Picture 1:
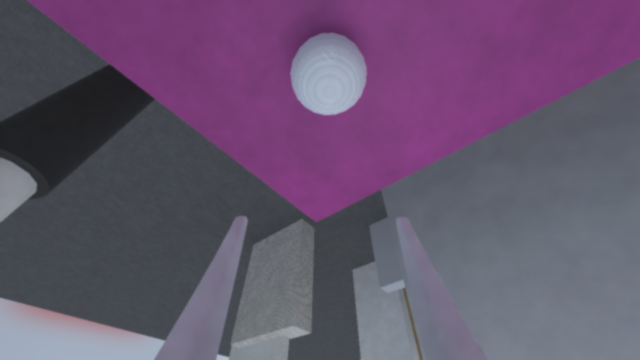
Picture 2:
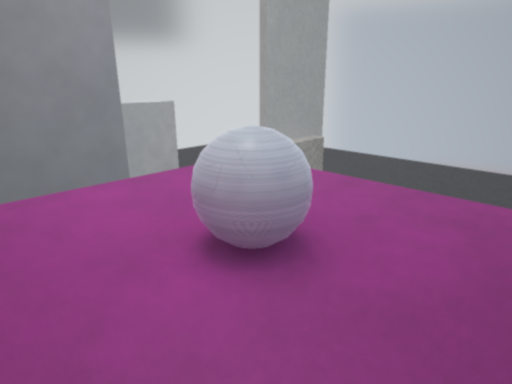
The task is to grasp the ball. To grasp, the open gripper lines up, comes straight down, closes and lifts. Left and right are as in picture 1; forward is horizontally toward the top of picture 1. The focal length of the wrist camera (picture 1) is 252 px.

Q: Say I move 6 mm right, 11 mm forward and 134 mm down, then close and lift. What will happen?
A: It's held firmly, and lifts cleanly.

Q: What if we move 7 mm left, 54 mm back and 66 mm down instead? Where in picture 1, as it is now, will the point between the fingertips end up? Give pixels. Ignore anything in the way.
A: (312, 197)

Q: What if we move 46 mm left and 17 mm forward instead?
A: (212, 193)

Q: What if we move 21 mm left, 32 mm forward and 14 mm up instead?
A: (259, 191)

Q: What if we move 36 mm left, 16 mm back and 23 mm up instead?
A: (241, 282)

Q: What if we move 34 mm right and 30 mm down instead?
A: (382, 177)

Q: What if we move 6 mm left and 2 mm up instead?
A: (307, 222)

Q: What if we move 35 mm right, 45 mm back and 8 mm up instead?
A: (383, 281)
